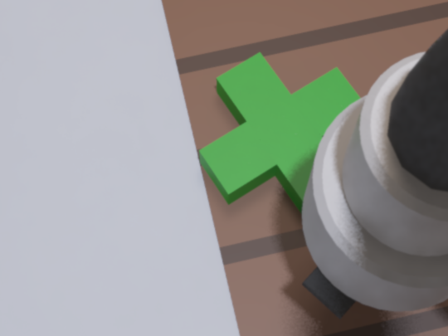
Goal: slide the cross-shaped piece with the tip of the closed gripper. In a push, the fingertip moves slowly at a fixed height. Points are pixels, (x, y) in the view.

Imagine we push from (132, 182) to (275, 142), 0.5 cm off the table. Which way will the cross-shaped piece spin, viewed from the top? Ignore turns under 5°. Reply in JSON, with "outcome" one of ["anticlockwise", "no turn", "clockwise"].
{"outcome": "no turn"}
